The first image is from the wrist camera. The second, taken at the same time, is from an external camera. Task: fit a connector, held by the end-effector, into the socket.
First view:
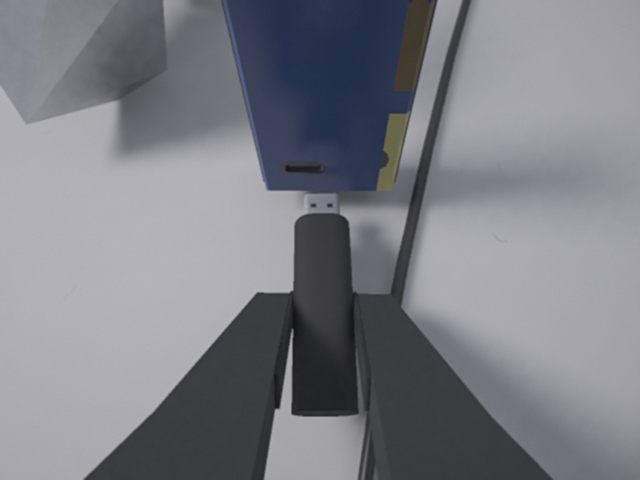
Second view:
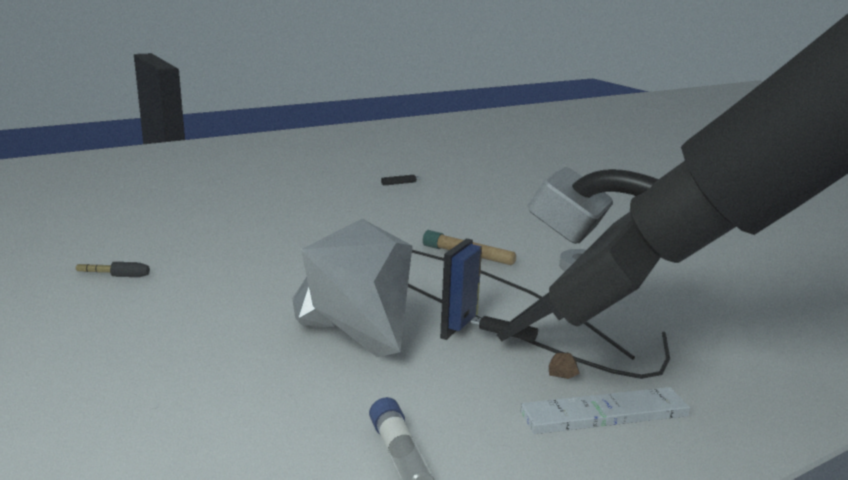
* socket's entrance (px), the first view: (303, 168)
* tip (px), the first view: (321, 196)
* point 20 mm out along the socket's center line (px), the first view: (299, 249)
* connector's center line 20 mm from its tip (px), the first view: (322, 275)
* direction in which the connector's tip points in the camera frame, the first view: [-0.01, -0.88, 0.47]
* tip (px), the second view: (473, 320)
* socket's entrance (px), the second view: (466, 313)
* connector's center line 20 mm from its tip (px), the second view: (498, 326)
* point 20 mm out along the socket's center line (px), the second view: (492, 320)
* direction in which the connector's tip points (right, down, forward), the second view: [-0.89, -0.17, 0.43]
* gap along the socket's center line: 4 mm
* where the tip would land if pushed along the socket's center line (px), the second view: (468, 318)
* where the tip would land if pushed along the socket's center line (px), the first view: (321, 183)
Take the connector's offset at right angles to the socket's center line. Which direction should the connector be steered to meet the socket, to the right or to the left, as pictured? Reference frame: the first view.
It should be steered to the left.
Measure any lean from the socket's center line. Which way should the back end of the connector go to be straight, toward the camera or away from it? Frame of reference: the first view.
Away from the camera, by 2°.
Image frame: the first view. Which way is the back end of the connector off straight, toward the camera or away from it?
Toward the camera, by 2°.
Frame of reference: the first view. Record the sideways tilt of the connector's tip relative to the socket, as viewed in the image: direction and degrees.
Left, 2°
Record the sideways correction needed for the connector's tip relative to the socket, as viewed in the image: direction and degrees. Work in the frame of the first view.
Right, 2°
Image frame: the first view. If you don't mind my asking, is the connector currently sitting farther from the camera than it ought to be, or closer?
farther
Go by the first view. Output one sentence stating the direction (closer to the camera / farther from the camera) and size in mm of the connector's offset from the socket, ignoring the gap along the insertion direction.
The connector is 6 mm farther from the camera.
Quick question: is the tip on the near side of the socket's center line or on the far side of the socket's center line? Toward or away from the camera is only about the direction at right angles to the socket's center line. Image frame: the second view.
far side
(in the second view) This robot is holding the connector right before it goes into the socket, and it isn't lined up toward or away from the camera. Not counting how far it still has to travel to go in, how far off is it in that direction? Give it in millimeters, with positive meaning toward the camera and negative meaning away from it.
-6 mm
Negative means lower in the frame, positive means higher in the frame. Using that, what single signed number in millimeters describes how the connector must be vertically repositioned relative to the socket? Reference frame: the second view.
+3 mm
